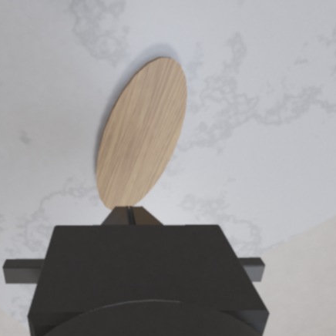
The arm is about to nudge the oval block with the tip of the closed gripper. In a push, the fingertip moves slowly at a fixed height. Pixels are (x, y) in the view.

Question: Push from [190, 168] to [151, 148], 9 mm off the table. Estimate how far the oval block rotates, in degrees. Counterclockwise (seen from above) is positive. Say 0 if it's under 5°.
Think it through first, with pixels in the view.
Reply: In the view, it goes mostly left.
The center of mass is at [138, 140].
The push's line passes through the center of mass.
Pushing left, through the center of mass, slides it with almost no turn.
Answer: 0
